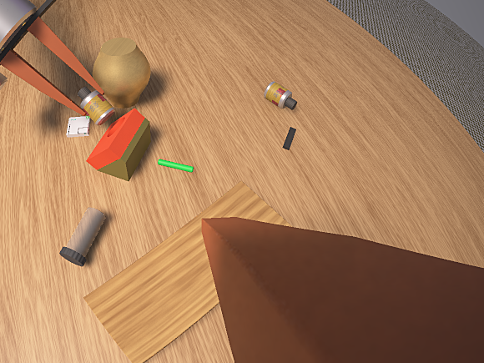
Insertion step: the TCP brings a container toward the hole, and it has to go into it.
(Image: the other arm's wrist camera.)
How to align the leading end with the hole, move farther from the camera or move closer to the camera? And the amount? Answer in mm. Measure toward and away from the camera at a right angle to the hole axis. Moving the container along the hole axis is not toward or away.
Unclear from this view: somewhere between 22 mm closer and 2 mm farther. A closer look or another angle would help.

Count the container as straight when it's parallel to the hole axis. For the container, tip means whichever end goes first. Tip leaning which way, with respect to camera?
Toward the camera.

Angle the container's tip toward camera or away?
away
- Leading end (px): [107, 118]
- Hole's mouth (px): [116, 127]
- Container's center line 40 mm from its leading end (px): [84, 93]
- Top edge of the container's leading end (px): [114, 111]
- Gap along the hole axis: 12 mm
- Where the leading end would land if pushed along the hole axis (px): [114, 125]
